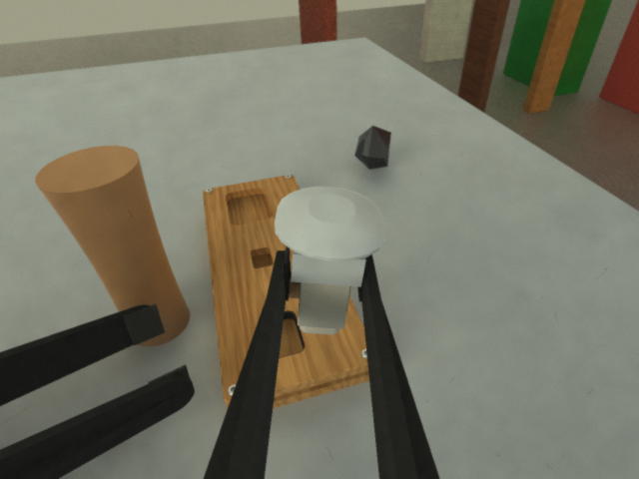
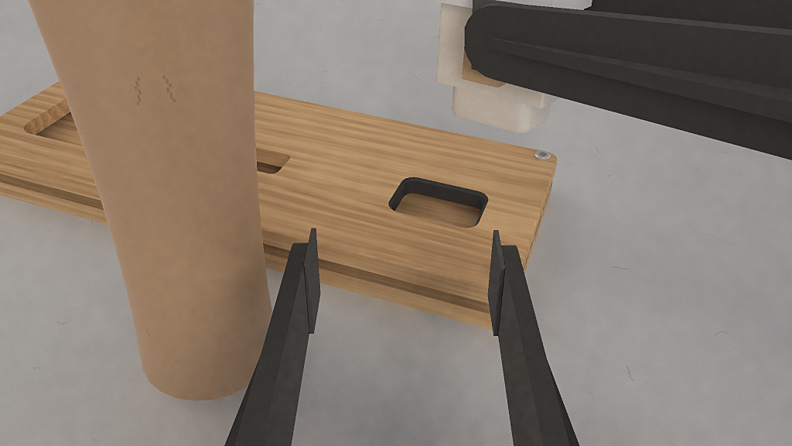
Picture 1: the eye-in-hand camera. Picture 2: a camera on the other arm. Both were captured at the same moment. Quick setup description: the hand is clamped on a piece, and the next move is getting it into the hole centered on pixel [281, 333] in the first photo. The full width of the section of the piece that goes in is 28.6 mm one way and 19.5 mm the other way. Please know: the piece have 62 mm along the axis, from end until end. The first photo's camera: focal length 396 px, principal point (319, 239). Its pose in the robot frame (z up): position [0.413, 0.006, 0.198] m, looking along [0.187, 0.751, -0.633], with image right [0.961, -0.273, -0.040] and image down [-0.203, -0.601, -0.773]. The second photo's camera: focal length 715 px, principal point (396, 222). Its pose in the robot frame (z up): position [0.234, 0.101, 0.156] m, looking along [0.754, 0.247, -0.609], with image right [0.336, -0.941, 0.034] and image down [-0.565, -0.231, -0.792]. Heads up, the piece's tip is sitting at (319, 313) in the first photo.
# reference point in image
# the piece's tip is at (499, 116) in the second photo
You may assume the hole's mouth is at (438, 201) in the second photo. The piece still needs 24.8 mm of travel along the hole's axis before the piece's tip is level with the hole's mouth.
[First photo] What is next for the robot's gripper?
Tilt the piece's top 8° left and 4° closer to the camera, pivoting on its tip. Twist it 17° counterclockwise, as seen from its top. Shift the piece 21.6 mm left and 10.0 mm farther from the camera. Then push it straight in.

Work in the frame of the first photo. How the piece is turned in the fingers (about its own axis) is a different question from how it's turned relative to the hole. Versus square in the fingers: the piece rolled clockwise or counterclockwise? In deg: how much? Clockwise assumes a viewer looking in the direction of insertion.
0°

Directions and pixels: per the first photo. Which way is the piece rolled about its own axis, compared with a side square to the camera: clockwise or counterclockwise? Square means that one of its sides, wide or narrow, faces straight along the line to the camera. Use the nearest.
Counterclockwise
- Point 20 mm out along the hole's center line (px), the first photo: (277, 310)
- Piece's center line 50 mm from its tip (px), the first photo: (329, 231)
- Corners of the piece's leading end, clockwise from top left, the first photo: (302, 294), (337, 296), (338, 335), (299, 332)
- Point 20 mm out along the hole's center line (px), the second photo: (443, 150)
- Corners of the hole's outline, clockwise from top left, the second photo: (407, 176), (487, 195), (472, 228), (388, 207)
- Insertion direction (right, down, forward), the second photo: [-0.03, 0.79, 0.61]
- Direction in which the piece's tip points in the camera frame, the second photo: [-0.03, 0.87, 0.48]
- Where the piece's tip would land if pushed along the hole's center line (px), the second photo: (490, 178)
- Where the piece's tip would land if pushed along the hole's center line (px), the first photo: (321, 343)
